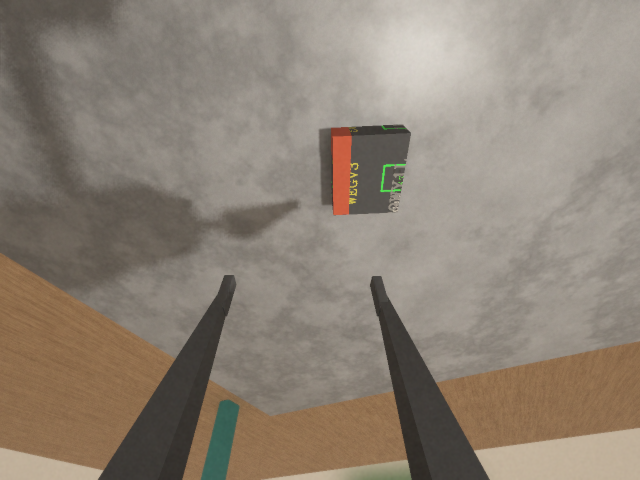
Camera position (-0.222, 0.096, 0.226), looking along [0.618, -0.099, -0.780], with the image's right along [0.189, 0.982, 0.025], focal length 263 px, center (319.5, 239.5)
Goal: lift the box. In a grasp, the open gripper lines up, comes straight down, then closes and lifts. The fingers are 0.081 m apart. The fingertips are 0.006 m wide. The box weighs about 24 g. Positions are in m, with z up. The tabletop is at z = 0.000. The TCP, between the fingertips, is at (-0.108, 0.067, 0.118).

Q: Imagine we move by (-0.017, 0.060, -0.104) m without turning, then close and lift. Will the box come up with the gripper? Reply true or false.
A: true

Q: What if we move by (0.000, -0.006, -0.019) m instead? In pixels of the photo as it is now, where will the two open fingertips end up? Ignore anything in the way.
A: (234, 259) and (357, 260)

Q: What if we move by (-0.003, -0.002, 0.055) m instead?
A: (200, 371) and (388, 369)

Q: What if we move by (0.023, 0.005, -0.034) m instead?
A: (263, 266) and (371, 266)

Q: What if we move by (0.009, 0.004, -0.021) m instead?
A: (253, 264) and (372, 265)

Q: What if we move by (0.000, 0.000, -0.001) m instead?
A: (236, 278) and (371, 279)

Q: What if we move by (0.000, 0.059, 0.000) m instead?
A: (333, 264) and (471, 265)

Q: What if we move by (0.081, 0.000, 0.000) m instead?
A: (275, 349) and (377, 348)

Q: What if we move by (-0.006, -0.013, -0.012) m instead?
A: (216, 262) and (345, 263)
